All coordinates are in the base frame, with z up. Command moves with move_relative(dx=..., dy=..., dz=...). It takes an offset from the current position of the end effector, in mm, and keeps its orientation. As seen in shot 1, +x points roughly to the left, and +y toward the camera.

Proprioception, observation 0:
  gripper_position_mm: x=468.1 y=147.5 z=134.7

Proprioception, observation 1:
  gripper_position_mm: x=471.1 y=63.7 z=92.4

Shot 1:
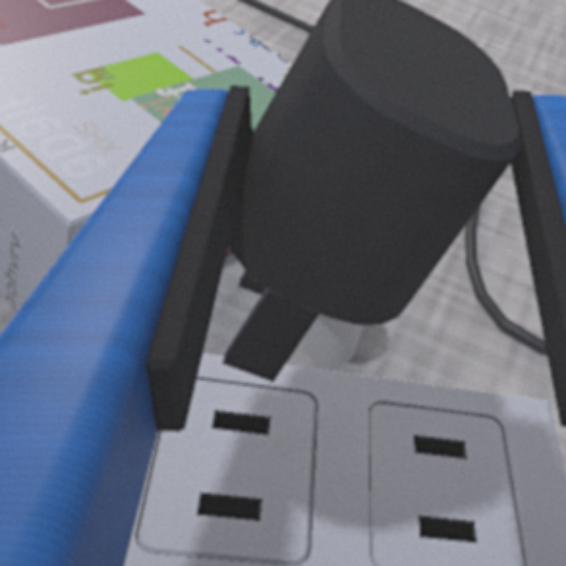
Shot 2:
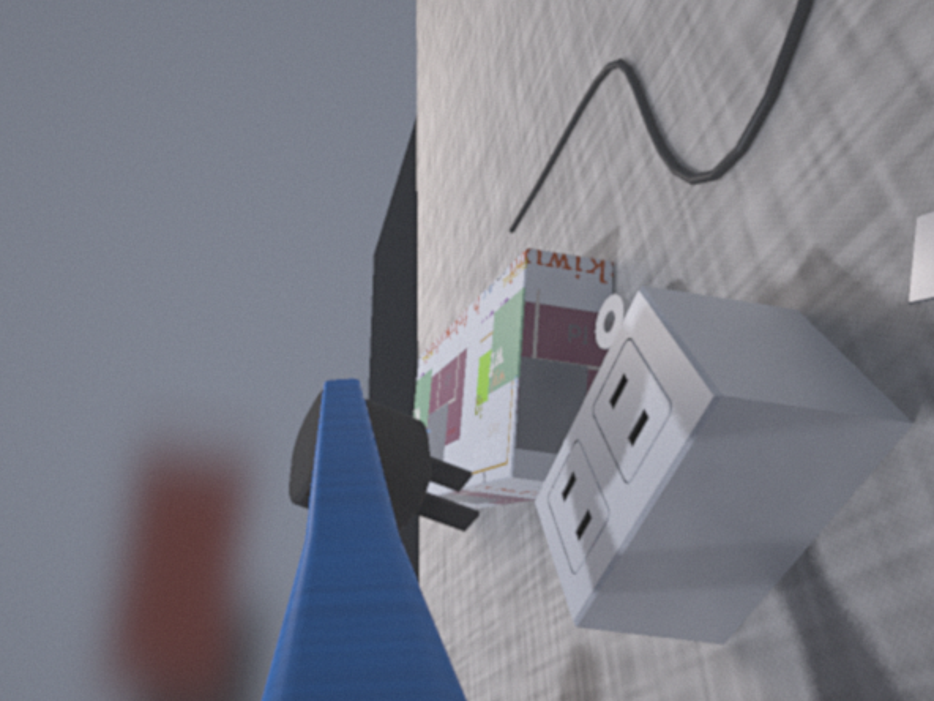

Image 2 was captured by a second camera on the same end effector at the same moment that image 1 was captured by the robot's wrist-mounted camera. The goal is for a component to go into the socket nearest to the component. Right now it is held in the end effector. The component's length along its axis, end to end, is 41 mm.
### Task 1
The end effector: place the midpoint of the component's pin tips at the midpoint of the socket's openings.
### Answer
move_relative(dx=-2.2, dy=-1.0, dz=-25.2)
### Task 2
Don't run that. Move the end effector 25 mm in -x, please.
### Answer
move_relative(dx=-25.0, dy=0.0, dz=0.0)
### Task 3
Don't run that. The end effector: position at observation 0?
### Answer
x=468.1 y=147.5 z=134.7
